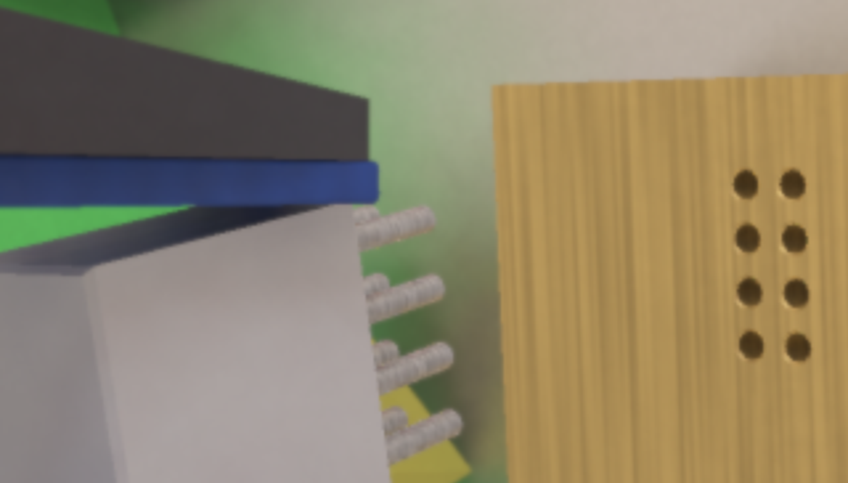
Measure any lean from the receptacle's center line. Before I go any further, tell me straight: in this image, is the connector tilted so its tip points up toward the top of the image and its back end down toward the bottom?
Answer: Yes
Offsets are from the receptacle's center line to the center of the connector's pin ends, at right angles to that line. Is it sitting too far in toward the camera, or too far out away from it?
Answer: Too far out away from it
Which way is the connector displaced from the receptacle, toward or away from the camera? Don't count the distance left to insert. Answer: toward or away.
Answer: away
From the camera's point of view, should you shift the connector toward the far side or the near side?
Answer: The near side
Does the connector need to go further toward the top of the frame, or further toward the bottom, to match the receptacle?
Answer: Further toward the bottom
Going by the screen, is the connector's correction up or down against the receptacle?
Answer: The correction is down on the screen.
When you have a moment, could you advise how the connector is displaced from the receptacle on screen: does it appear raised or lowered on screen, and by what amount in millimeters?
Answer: Raised, 1 mm
